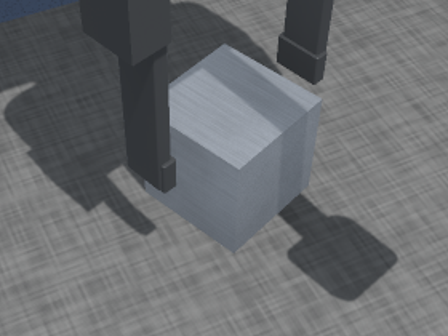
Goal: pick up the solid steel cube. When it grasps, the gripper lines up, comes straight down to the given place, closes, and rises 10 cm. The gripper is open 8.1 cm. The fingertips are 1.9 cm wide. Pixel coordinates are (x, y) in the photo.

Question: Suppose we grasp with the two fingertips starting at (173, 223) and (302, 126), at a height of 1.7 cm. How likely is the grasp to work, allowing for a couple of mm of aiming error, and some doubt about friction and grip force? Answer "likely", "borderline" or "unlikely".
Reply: likely
